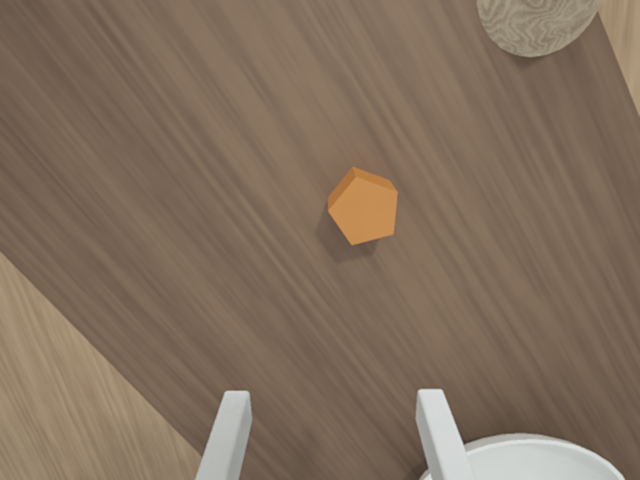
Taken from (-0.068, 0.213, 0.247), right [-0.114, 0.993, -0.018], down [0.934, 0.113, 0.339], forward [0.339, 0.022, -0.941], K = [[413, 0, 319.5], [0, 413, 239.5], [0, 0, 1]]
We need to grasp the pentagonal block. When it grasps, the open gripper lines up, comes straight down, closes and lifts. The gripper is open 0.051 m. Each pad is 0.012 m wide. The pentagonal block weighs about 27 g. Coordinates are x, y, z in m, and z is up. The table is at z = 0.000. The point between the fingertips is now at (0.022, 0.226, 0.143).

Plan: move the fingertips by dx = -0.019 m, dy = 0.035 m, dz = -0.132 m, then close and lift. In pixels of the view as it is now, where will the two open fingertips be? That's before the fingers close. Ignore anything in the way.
(349, 228) and (435, 226)

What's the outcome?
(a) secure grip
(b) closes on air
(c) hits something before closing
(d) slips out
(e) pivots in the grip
c
